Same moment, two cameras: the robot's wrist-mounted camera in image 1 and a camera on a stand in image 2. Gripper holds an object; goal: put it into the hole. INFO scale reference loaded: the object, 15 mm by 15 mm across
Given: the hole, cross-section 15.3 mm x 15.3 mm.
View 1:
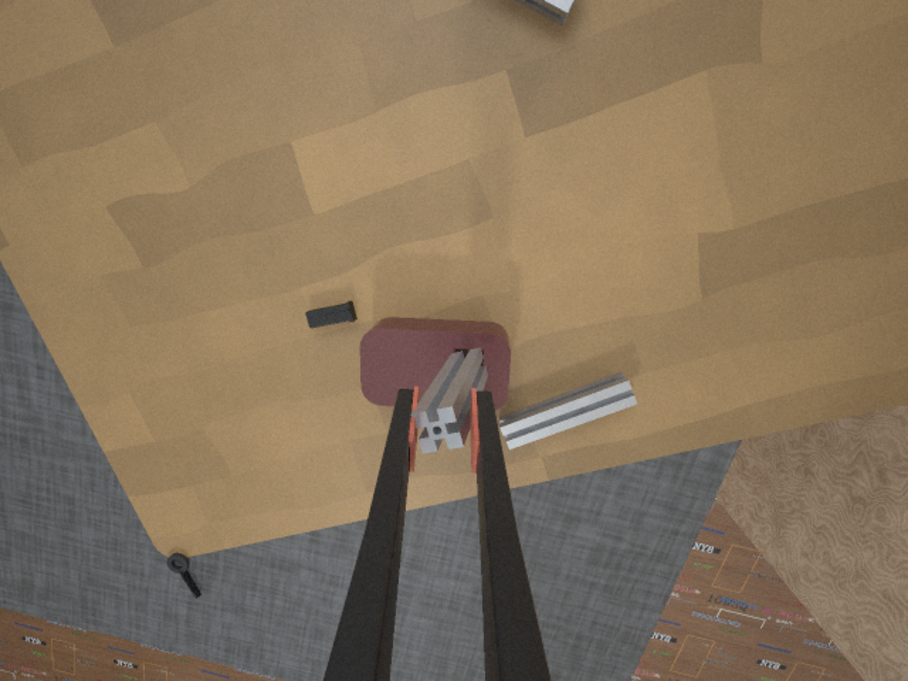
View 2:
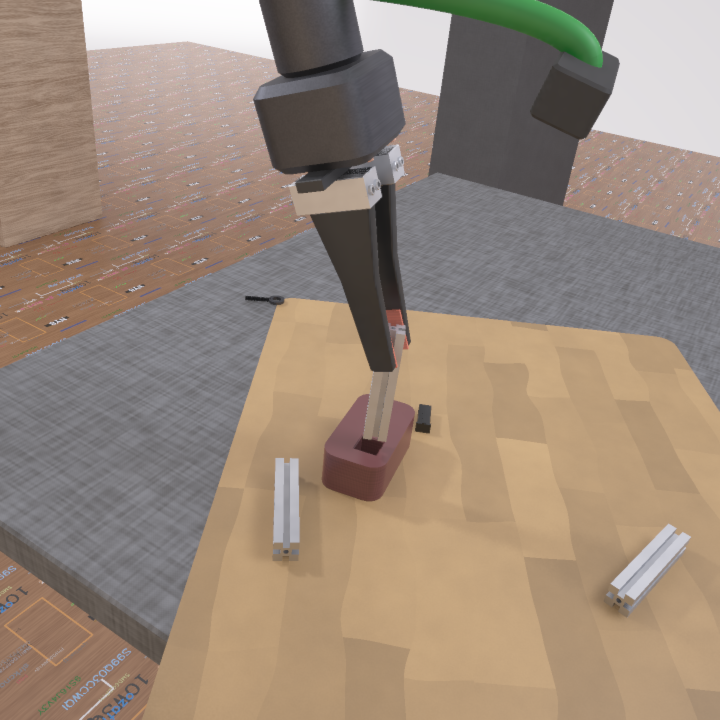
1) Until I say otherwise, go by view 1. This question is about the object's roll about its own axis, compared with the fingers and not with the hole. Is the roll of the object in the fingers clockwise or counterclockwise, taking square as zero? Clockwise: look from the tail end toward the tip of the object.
Counterclockwise
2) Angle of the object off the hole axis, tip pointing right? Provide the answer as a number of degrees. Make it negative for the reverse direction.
6
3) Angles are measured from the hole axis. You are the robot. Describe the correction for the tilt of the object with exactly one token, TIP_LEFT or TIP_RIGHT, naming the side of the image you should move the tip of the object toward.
TIP_LEFT
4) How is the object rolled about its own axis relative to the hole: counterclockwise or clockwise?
Counterclockwise
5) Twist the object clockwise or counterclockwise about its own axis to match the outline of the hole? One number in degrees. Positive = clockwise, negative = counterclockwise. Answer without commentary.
17
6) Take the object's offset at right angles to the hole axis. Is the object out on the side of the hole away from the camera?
No
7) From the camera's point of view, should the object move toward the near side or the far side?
Toward the far side.
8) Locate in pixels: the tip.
(469, 364)
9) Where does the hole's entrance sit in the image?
(468, 364)
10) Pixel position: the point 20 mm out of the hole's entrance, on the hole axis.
(466, 376)
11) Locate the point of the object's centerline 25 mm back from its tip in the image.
(461, 381)
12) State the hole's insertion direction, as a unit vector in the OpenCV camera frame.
[0.08, -0.27, 0.96]
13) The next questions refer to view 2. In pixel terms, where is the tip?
(375, 434)
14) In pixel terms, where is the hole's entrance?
(369, 444)
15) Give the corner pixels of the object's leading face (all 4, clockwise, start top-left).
(364, 426), (386, 429), (386, 441), (362, 438)
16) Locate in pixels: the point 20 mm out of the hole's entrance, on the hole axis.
(372, 420)
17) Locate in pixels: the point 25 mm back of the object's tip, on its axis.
(380, 400)
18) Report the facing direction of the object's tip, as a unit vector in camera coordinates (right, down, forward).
[-0.14, 0.89, 0.43]
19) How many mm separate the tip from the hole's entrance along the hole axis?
11 mm
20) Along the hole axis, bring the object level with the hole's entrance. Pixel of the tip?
(373, 447)
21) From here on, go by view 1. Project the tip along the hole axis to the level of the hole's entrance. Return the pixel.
(470, 358)
